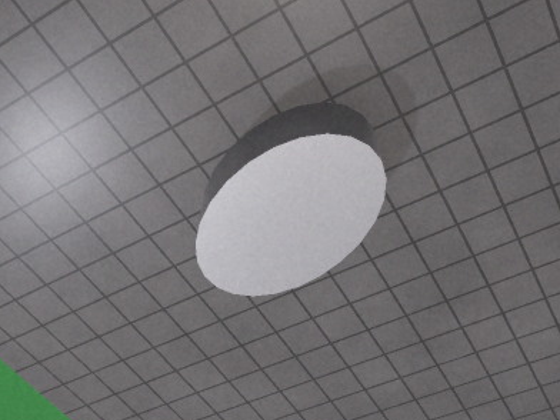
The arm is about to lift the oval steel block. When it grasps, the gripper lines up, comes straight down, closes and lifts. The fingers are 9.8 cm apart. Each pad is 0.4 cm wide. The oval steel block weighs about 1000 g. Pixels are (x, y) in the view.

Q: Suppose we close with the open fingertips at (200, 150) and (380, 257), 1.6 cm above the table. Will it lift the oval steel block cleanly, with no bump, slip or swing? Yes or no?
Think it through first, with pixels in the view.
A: Way in: clear.
The fingers overlap it by 1.1 cm from their tips.
Width at the pads: 6.3 cm
Once gripped, the pads press on it head-on.
Weight: about 1000 g
Center of mass: (286, 204), 0.2 cm horizontally from the middle of where it's gripped
The pads can hold that.
Answer: Yes
